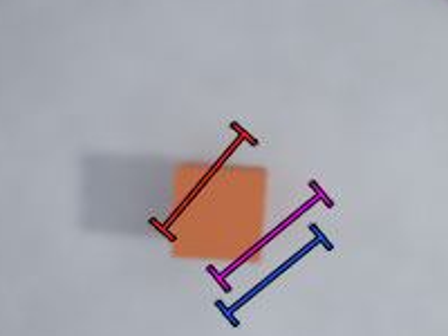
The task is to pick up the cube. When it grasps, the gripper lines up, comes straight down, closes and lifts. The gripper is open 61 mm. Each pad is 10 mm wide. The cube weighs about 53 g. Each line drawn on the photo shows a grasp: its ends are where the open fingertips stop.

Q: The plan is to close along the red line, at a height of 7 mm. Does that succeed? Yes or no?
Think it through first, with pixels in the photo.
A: Open fingertips: (162, 229) and (244, 134)
Way in: clear.
The fingers overlap it by 32 mm from their tips.
They meet a corner or a slope.
That's too steep for friction to hold.
Answer: No
